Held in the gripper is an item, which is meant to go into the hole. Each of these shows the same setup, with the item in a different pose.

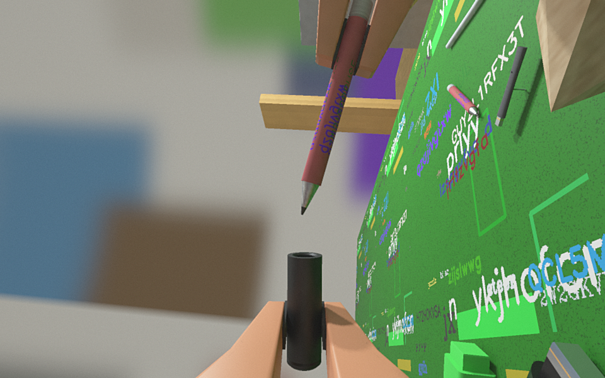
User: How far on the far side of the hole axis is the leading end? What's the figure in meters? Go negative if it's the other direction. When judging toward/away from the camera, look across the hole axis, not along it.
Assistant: 0.0015

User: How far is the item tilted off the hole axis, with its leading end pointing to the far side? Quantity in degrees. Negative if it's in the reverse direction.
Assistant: 0

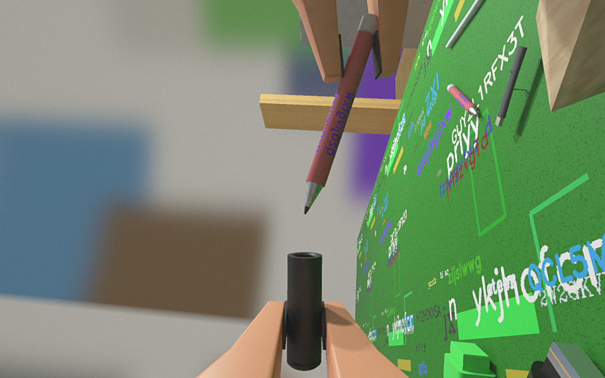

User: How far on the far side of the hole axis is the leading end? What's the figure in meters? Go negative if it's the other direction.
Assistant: 0.0049

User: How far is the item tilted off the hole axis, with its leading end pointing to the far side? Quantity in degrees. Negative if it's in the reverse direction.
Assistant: -5

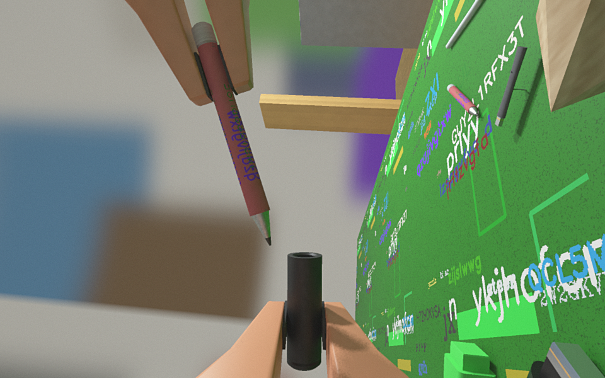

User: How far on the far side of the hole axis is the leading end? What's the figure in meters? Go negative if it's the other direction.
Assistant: -0.0017

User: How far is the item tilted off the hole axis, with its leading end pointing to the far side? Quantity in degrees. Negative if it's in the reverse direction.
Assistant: -1

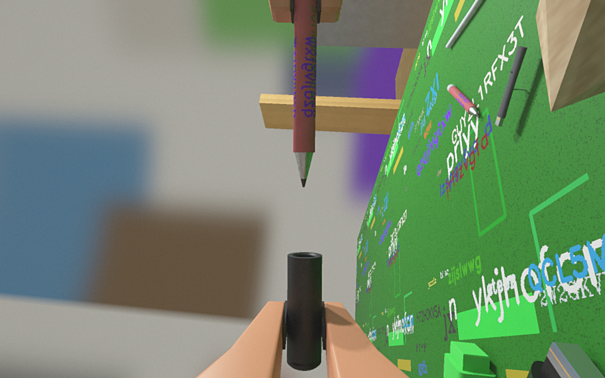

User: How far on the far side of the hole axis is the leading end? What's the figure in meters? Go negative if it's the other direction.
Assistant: -0.0052

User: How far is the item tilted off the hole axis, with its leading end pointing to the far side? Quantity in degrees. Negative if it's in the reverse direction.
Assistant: 8

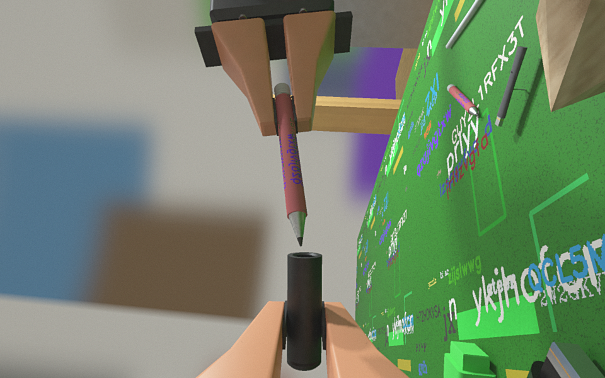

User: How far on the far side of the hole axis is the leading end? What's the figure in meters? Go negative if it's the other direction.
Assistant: -0.0053

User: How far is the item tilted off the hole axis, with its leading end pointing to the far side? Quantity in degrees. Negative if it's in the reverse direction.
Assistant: -32

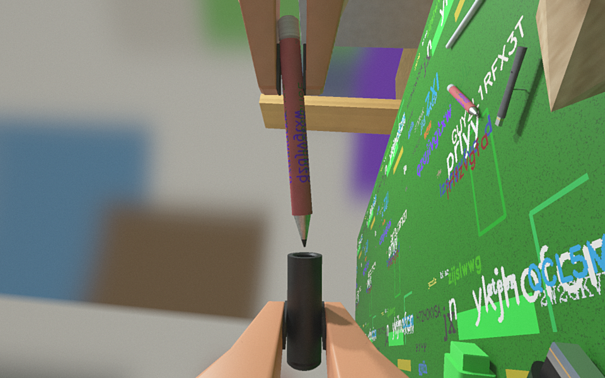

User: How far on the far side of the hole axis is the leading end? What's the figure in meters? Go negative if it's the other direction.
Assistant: 0.0018

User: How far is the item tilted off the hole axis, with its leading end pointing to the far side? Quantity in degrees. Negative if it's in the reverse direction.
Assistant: 3

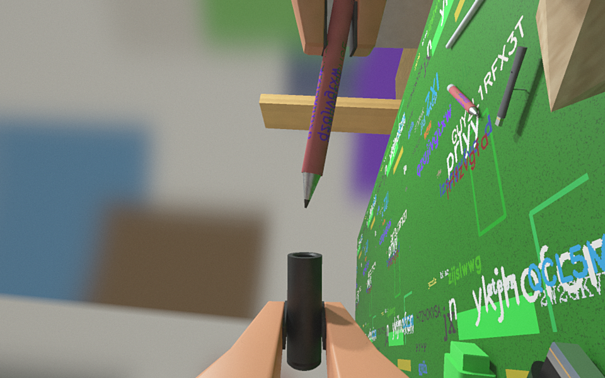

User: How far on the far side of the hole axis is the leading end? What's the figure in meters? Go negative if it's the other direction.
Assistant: -0.0052

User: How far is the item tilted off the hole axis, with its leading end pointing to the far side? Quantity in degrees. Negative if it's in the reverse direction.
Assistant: -1
